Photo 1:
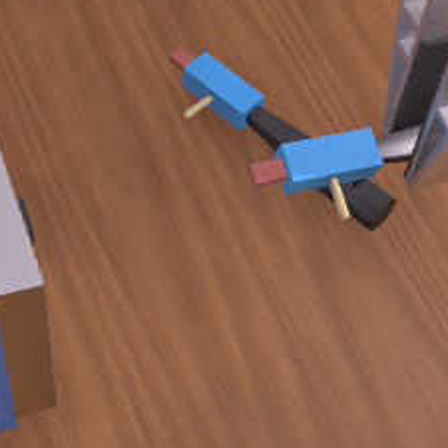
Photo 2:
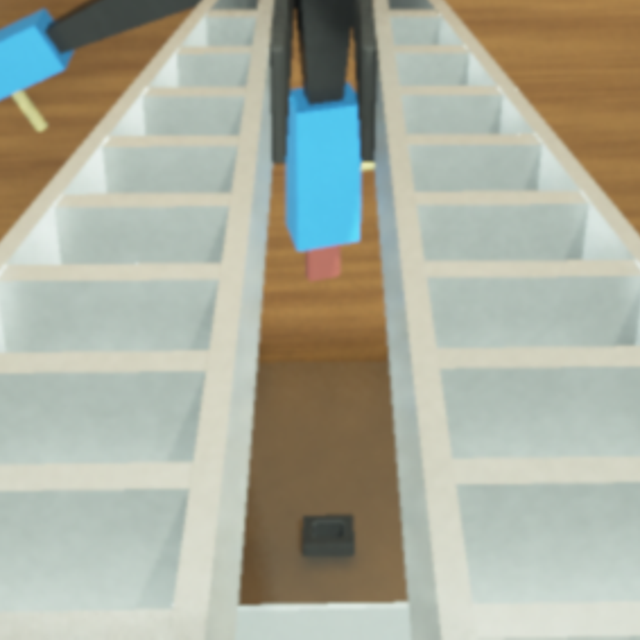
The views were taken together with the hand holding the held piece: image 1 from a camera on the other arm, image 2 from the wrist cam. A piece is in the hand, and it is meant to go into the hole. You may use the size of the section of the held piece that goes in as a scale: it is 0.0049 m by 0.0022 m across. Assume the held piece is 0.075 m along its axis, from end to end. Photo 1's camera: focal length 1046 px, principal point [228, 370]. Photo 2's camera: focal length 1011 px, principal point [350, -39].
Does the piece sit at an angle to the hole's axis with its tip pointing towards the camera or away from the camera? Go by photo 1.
towards
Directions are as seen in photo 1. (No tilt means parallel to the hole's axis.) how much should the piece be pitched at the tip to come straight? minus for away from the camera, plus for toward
-1.9°
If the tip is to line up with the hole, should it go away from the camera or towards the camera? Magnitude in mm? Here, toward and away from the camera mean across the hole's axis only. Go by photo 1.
2.9 mm towards
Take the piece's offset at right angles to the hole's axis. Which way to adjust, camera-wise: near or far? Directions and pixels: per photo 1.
Near.
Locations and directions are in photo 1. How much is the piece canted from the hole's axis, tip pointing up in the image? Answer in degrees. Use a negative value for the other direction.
1.7
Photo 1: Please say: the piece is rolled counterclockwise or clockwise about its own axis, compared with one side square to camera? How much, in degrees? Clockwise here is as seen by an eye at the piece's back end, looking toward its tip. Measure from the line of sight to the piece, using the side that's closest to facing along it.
Unclear from this view: probably between 55.0 deg clockwise and 14.0 deg clockwise. I'd look again from closer, or from another side.
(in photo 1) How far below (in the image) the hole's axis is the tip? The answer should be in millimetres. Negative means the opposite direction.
1.0
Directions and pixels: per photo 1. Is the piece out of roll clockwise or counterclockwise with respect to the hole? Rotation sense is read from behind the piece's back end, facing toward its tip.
counterclockwise
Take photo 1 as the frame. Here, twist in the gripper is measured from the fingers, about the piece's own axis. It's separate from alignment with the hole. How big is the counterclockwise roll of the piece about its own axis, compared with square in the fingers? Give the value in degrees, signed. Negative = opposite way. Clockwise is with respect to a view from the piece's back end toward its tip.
15.6
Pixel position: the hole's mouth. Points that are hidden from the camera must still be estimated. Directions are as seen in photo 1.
[29, 220]
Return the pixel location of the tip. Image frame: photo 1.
[252, 175]
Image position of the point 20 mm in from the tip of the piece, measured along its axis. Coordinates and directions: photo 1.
[335, 159]
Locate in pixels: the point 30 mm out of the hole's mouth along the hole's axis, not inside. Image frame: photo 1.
[170, 189]
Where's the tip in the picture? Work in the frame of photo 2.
[322, 274]
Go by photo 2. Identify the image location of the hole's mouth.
[328, 529]
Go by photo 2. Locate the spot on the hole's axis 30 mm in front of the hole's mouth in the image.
[328, 389]
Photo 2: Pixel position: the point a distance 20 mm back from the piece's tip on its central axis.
[323, 154]
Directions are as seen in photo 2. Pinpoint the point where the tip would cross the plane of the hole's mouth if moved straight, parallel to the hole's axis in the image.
[322, 512]
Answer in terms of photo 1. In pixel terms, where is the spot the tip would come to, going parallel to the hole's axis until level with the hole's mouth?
[29, 226]
